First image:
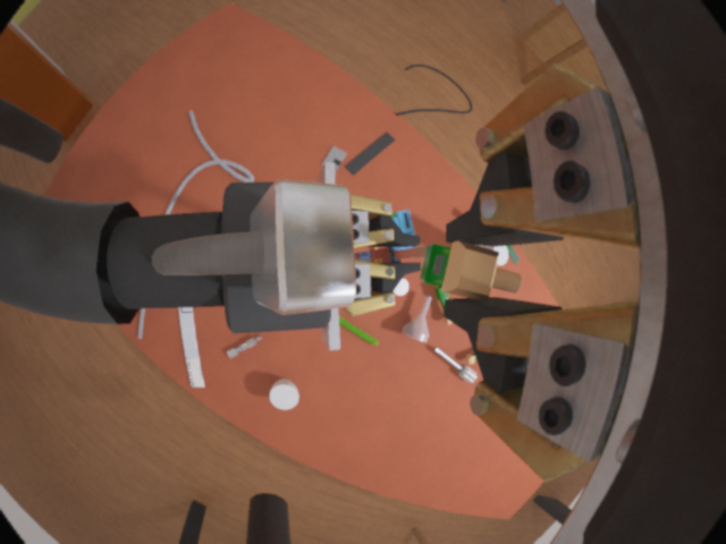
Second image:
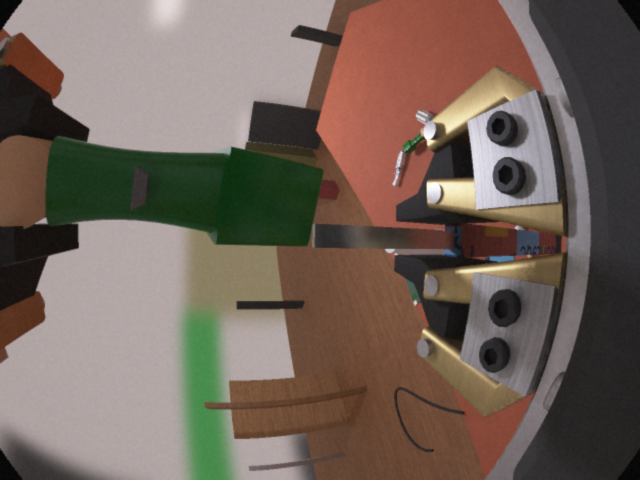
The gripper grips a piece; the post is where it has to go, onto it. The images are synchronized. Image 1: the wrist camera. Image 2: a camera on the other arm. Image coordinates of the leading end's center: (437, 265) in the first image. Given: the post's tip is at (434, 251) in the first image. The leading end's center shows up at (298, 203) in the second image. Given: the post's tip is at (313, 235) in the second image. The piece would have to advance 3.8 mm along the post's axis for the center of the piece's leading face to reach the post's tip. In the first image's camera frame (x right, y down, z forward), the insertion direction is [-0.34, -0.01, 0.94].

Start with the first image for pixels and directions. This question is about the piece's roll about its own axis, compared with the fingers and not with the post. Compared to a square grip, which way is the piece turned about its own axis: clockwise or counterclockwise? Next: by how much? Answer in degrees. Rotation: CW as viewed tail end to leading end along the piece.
Clockwise, 12 degrees

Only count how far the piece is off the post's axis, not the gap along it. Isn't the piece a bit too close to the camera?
Yes

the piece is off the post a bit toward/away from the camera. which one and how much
toward, 2 mm

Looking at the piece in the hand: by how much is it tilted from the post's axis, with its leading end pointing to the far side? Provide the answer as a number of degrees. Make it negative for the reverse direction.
26

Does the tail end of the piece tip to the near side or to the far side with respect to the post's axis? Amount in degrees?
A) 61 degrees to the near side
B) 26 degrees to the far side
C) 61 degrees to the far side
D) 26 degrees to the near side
D

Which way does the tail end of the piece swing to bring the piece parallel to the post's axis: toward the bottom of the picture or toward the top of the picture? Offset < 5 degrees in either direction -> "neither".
neither

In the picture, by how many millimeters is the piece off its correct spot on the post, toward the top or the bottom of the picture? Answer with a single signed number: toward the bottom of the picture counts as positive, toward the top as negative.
+7 mm

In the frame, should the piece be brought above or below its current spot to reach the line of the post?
Above

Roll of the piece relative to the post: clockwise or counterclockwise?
Clockwise
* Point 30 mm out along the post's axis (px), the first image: (477, 247)
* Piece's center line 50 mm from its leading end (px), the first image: (464, 270)
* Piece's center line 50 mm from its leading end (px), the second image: (53, 180)
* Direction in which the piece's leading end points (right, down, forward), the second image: [0.77, 0.03, 0.64]
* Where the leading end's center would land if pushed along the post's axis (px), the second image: (315, 204)
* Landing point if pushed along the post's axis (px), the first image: (432, 265)

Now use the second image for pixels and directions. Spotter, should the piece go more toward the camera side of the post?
No

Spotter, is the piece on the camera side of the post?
Yes
